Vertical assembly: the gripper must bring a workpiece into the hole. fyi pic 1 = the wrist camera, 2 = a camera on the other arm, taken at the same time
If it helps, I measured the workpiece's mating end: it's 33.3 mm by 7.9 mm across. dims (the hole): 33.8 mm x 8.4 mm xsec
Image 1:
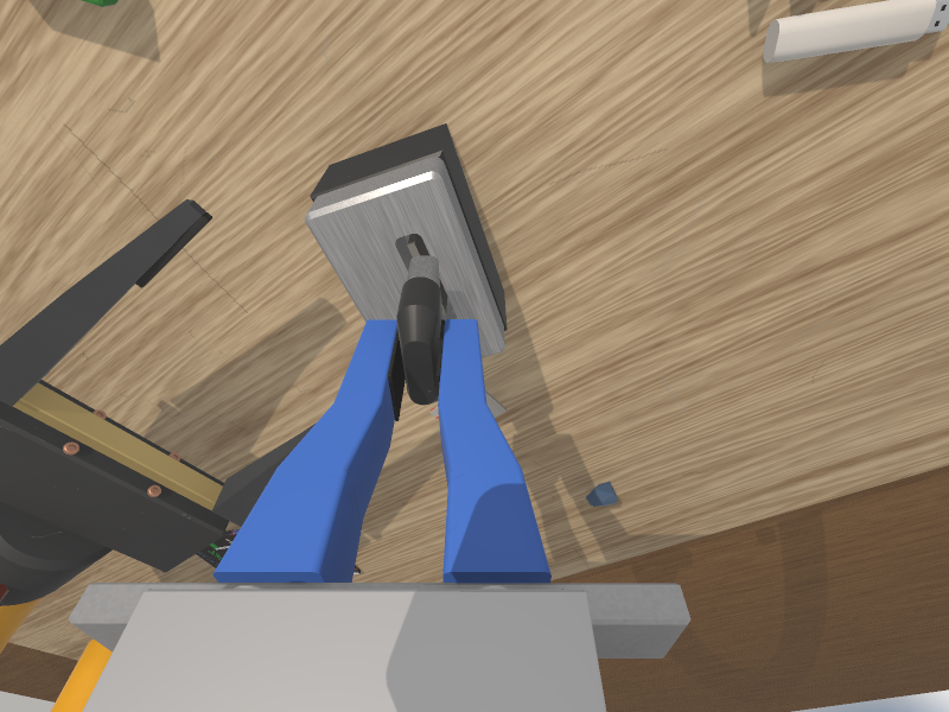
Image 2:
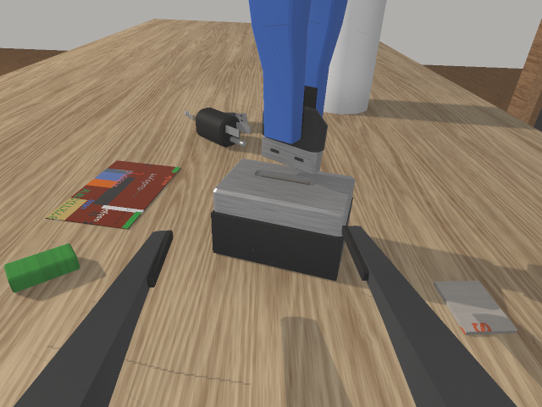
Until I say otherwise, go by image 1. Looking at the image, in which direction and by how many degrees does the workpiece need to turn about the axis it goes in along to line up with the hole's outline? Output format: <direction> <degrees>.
counterclockwise 18

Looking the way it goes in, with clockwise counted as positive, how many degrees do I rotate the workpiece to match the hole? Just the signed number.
-18
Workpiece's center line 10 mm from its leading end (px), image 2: (291, 144)
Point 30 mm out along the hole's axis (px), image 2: (289, 123)

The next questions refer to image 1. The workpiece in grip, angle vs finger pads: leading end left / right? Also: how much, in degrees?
0 degrees
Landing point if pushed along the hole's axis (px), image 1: (430, 287)
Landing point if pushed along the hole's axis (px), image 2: (288, 177)
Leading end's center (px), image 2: (289, 162)
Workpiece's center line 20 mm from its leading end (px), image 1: (423, 348)
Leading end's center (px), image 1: (428, 303)

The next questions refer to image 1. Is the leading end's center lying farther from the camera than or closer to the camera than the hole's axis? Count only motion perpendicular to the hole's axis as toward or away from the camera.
Farther

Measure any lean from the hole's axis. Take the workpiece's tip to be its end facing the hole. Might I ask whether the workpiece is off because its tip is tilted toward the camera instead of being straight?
Yes

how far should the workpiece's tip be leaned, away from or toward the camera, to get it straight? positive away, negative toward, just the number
+2°
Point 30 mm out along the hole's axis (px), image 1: (419, 344)
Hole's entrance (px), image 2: (285, 177)
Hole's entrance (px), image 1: (427, 282)

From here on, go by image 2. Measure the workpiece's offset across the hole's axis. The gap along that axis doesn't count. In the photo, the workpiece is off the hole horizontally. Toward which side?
The right side

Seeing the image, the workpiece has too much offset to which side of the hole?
The right

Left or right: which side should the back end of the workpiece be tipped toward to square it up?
Left

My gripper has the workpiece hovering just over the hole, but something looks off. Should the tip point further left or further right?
Further right.
